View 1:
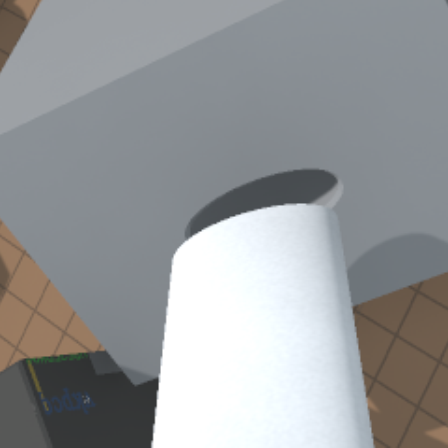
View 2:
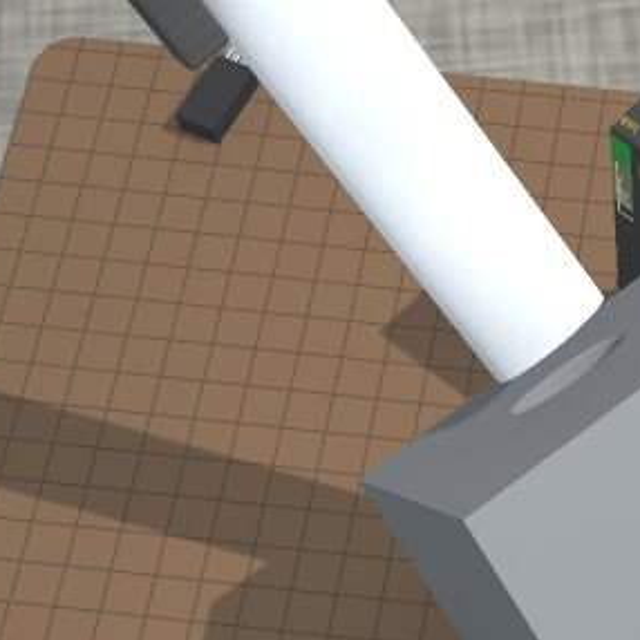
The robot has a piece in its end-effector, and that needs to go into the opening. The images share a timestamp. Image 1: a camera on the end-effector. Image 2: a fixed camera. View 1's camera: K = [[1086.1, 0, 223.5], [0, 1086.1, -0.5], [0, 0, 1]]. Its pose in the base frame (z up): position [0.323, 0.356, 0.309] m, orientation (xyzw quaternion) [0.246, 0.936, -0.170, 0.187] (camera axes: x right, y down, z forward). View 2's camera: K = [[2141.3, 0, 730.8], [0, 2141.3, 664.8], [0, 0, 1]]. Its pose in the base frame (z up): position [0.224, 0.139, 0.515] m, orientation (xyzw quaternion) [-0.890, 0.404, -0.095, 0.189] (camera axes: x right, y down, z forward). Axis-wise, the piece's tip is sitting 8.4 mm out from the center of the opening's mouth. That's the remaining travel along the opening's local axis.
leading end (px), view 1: [254, 240]
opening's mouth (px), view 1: [262, 211]
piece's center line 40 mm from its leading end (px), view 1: [257, 414]
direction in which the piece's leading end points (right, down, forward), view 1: [0.02, -0.33, 0.94]
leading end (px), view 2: [550, 338]
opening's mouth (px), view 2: [568, 373]
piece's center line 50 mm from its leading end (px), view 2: [401, 143]
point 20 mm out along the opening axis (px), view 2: [520, 290]
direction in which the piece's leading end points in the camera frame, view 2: [0.52, 0.66, 0.54]
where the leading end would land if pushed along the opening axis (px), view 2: [570, 373]
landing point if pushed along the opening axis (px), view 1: [259, 208]
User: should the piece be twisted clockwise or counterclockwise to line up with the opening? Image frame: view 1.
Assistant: counterclockwise
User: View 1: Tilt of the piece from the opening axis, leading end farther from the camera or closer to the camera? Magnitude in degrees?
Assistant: farther, 8°
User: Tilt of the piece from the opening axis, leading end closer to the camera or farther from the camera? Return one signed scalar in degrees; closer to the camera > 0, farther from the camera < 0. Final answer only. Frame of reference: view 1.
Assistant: -8
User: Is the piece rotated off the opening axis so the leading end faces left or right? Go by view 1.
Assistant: left
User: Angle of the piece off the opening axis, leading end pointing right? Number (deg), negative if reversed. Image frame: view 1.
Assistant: -5
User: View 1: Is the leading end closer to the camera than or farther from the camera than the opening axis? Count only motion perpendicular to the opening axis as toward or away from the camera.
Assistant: closer
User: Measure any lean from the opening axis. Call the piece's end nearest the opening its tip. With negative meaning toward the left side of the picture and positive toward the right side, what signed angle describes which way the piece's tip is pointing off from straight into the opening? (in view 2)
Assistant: +7°
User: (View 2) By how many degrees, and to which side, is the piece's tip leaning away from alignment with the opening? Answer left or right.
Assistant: 7 degrees, right
